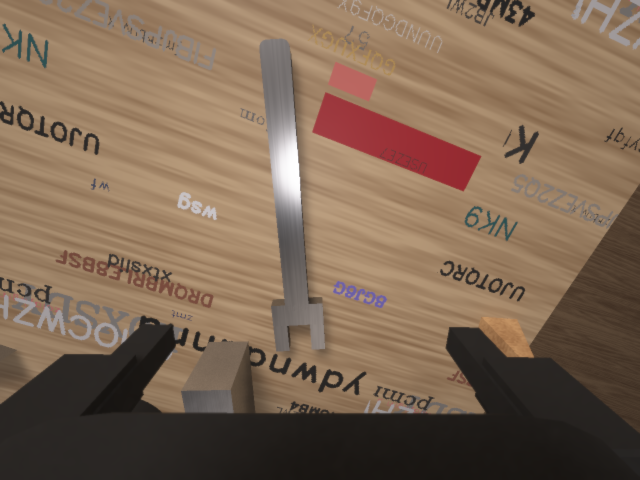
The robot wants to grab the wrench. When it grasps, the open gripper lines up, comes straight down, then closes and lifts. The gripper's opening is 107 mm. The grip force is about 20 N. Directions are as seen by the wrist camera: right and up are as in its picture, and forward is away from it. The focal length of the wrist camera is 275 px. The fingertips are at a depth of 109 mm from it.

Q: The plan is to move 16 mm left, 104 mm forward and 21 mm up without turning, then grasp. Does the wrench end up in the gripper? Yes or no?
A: Yes
